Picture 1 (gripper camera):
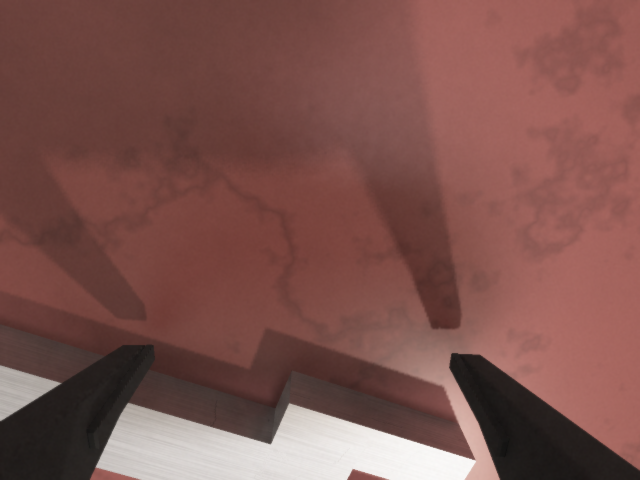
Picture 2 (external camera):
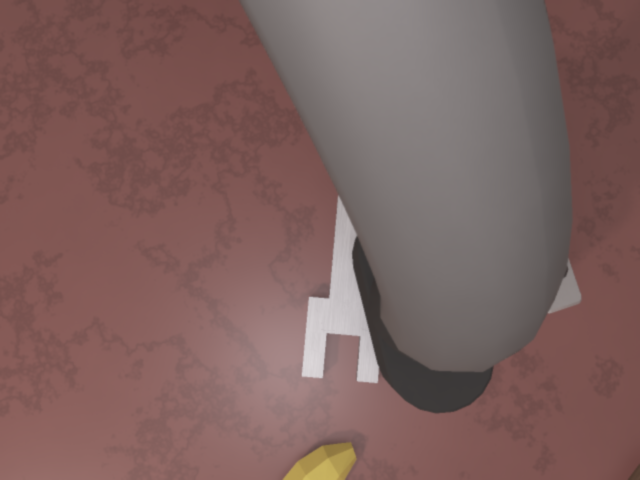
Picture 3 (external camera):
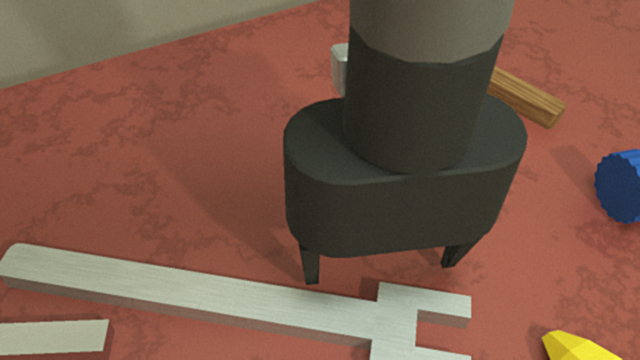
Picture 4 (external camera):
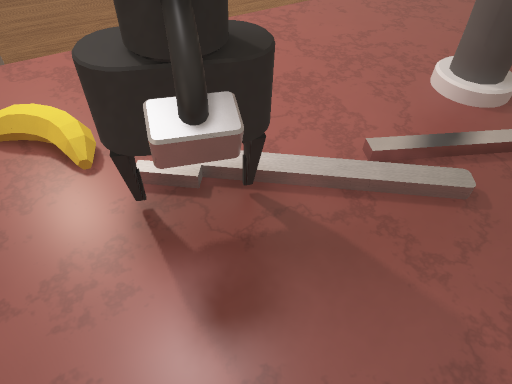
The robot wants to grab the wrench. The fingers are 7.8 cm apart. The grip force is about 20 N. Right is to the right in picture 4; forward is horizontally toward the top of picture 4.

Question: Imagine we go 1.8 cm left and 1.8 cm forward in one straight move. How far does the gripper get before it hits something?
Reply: About 0.9 cm
